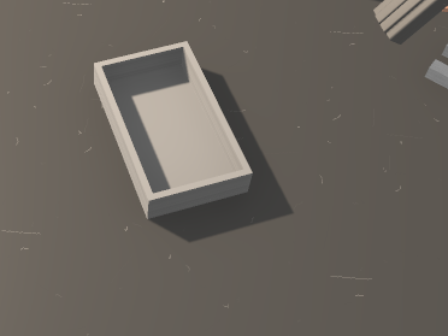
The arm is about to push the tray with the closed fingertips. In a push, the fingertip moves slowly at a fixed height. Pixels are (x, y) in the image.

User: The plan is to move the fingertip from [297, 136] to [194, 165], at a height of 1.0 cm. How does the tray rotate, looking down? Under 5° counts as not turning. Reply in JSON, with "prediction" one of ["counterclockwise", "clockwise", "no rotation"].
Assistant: {"prediction": "clockwise"}
